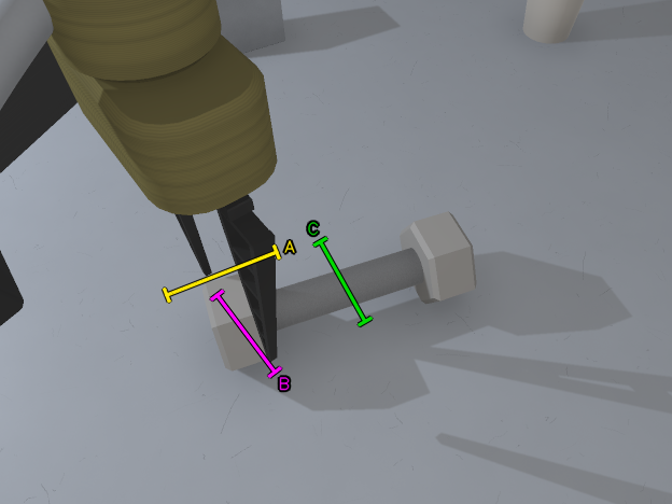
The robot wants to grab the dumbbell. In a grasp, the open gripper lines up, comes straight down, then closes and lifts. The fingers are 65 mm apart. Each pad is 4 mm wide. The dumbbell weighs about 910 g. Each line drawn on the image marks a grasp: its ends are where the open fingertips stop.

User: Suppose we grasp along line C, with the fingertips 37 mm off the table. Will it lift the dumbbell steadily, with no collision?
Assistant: No.
